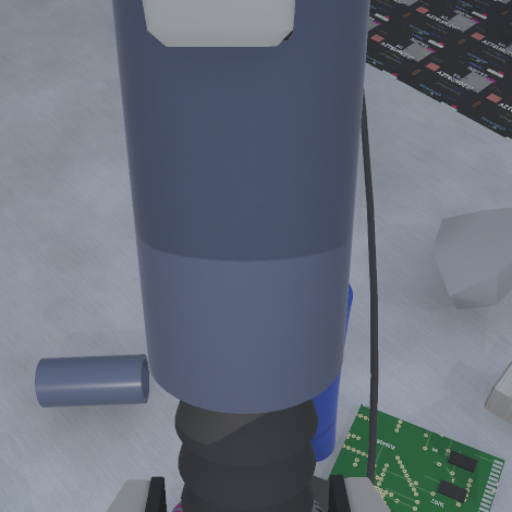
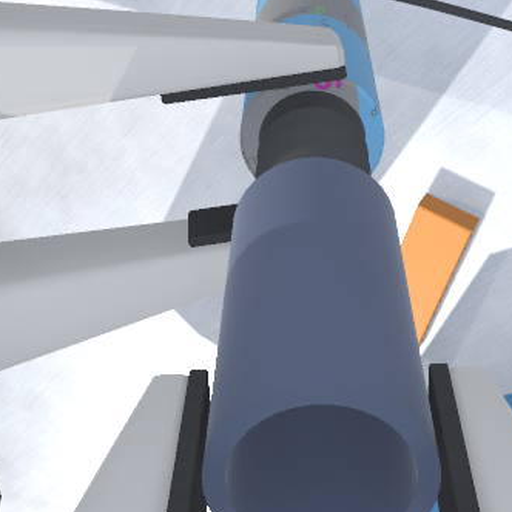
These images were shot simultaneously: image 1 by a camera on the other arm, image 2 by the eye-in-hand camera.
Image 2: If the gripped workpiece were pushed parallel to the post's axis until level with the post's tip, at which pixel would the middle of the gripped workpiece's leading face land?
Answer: (314, 219)

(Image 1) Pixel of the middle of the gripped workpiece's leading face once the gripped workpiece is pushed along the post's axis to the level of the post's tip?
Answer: (245, 375)

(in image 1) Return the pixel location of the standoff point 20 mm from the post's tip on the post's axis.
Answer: (243, 210)

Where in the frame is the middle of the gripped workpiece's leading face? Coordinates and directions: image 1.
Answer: (245, 355)

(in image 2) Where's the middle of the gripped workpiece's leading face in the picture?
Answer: (314, 230)

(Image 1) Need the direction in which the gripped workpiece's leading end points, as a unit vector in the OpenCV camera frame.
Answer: [0.02, 0.86, 0.51]

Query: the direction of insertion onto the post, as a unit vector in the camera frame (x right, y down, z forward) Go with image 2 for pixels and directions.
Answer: [-0.01, -0.44, 0.90]

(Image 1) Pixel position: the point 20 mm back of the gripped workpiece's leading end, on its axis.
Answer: (243, 183)

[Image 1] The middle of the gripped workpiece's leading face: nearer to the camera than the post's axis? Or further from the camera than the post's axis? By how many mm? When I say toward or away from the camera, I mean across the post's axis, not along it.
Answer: 0.0 mm

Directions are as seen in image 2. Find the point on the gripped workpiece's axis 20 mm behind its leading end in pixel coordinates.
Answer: (317, 317)

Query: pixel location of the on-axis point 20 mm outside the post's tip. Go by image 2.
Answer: (316, 304)

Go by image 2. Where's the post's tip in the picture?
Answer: (314, 219)

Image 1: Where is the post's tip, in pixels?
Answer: (245, 375)
